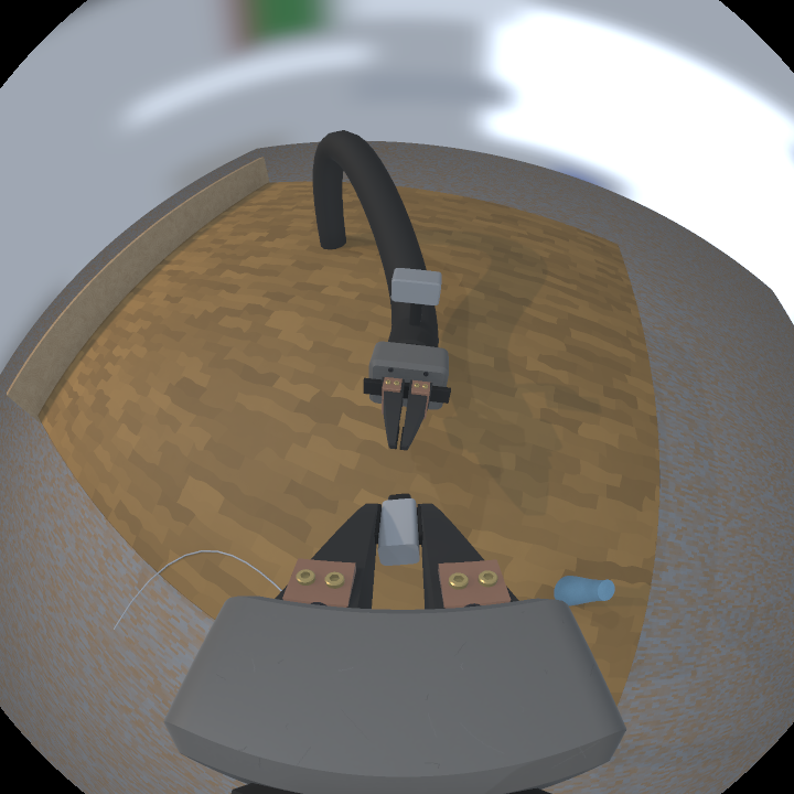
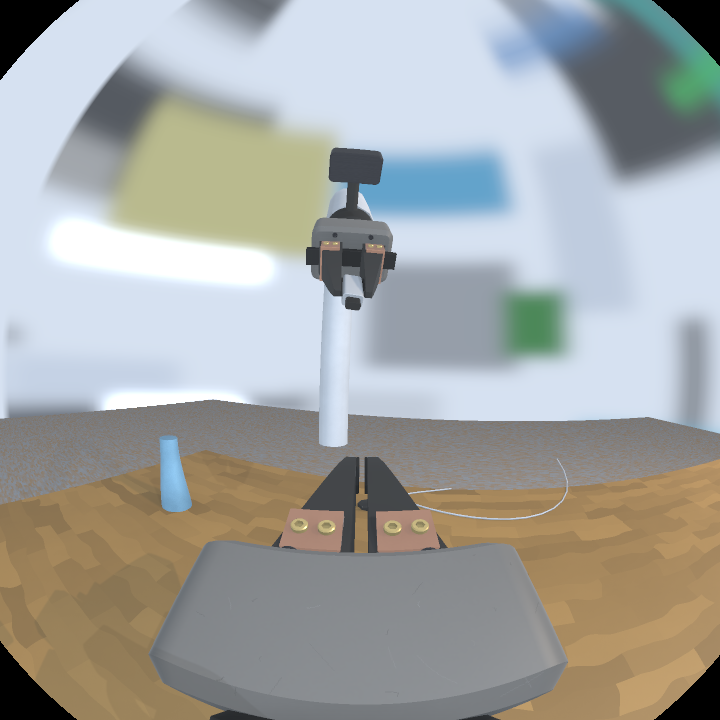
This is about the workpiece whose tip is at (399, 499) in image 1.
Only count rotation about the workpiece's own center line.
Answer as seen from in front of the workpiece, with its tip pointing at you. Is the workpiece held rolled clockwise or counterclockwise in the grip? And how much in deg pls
Clockwise, 6.6°
